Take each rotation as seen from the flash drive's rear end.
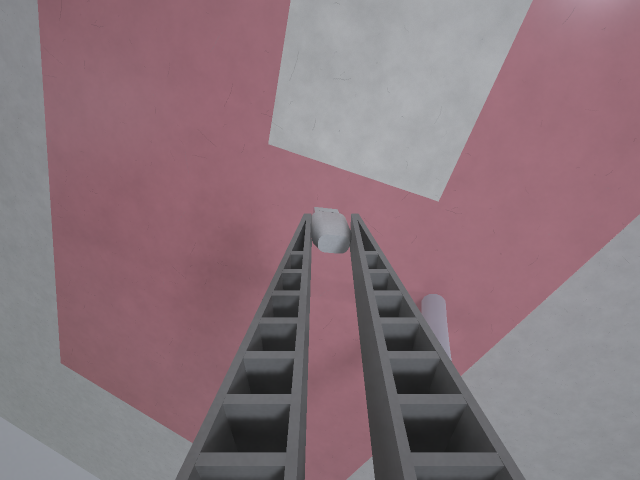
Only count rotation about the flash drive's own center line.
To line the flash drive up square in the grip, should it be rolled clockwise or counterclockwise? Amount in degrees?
9° counterclockwise
